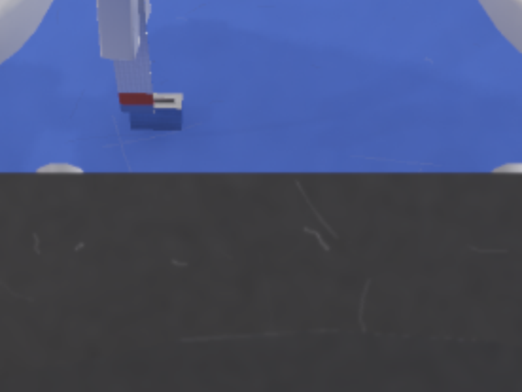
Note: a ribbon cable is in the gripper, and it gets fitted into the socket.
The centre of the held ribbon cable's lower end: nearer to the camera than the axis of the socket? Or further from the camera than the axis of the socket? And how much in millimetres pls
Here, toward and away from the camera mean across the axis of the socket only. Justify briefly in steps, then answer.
Lower end at (137, 111), socket at (156, 100)
Gap along the axis ≈ 7.8 mm
Pushed straight in, it lands at (138, 132)
Its miss has a component of 31.2 px nearer to the camera
Scale that way ≈ 2.4 px/mm
Offset = 31.2 / 2.4 = 13.0 mm
Answer: Nearer, 13.0 mm

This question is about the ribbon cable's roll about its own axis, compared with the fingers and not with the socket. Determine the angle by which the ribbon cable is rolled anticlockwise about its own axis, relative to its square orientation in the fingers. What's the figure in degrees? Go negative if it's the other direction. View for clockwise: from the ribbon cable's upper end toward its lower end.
5

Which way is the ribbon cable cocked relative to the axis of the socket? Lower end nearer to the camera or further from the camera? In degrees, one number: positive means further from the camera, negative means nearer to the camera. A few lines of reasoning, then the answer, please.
If it were straight, the ribbon cable would be seen about 48° from end-on
It's seen about 31° from end-on
Its upper end leans 48 - 31 = 17° nearer to the camera, so its lower end points further from the camera
Answer: 17
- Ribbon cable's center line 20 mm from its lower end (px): (132, 71)
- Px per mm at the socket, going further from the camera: 2.3
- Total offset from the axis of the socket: 14.0 mm
